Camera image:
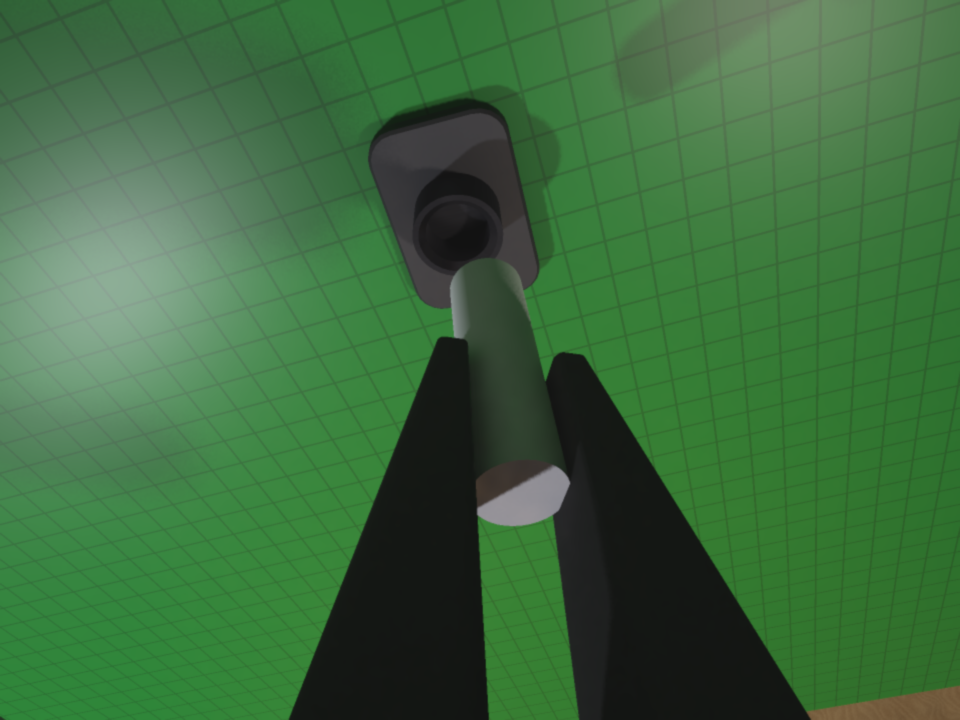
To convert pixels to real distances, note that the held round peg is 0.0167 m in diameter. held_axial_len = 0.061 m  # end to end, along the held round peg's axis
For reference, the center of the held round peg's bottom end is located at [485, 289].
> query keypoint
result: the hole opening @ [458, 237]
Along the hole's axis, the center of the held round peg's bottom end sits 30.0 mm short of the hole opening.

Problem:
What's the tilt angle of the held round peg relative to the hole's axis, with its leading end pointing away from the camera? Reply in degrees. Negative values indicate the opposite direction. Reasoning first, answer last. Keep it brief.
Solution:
If it were straight, the held round peg would be seen about 33° from end-on
It's seen about 34° from end-on
Its tail end leans 34 - 33 = 1° farther from the camera, so its leading end points closer to the camera
Final answer: -1
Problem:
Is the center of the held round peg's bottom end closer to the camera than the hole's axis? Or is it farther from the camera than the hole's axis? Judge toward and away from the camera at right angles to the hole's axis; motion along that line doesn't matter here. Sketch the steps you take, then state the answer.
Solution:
Leading end at [485, 289], hole at [458, 237]
Gap along the axis ≈ 30.0 mm
Pushed straight in, it lands at [481, 228]
Its miss has a component of 7.9 px closer to the camera
Scale that way ≈ 3.34 px/mm
Offset = 7.9 / 3.34 = 2.4 mm
Final answer: closer
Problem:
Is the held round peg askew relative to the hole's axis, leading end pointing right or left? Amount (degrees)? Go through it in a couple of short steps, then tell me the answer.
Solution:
Leading end at [485, 289]
50 mm back along its center line: [512, 446]
If it were straight, that would be at [498, 444]
The difference has a component of 13.6 px right
At about 5.71 px/mm, that's 13.6 / 5.71 = 2.4 mm
Its tail end leans asin(2.4 / 50) = 3° that way, so its leading end points left
Final answer: 3° left
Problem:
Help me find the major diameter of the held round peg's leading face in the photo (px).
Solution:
71
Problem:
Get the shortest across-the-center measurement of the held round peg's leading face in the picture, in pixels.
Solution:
59
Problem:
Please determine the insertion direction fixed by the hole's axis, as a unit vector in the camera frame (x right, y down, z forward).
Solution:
[-0.04, -0.62, 0.78]
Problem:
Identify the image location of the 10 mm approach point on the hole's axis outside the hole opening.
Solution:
[458, 255]
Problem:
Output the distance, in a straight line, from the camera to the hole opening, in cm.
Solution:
18.5 cm
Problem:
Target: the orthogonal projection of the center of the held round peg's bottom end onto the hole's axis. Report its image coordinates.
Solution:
[459, 298]
